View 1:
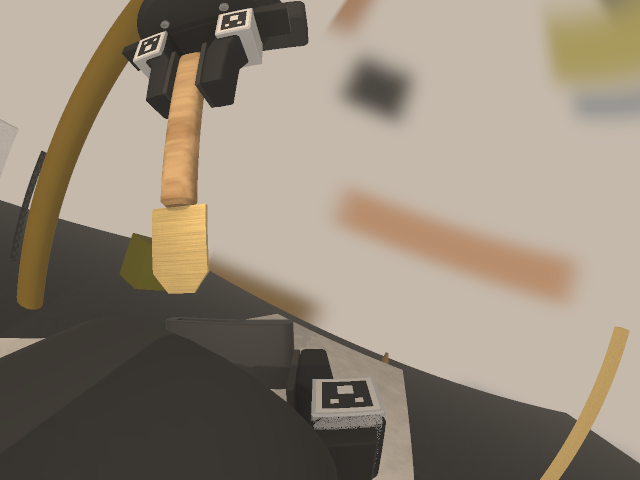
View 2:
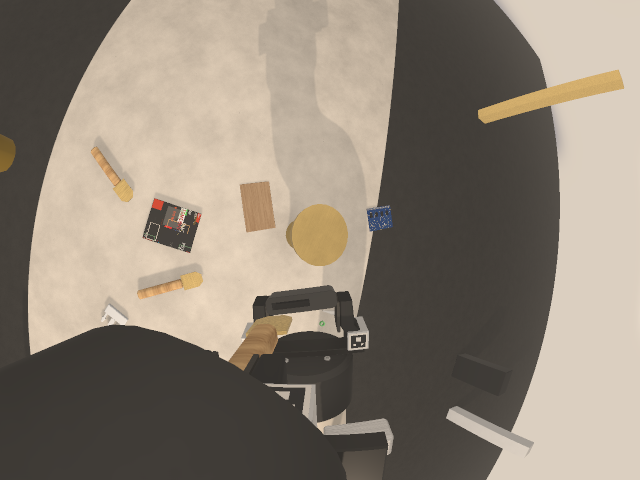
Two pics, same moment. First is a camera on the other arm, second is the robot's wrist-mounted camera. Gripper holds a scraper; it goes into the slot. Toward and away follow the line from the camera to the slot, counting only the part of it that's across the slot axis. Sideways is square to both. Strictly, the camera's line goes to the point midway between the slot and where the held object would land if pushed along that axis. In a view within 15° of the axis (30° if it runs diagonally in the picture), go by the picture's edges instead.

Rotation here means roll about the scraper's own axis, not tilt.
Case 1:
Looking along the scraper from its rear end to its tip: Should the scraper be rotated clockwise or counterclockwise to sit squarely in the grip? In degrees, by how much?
Clockwise, 6°

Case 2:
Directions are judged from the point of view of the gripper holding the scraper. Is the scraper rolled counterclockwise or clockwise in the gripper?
Counterclockwise

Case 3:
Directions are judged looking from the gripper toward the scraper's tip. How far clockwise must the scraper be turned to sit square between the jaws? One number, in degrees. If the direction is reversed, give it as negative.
6
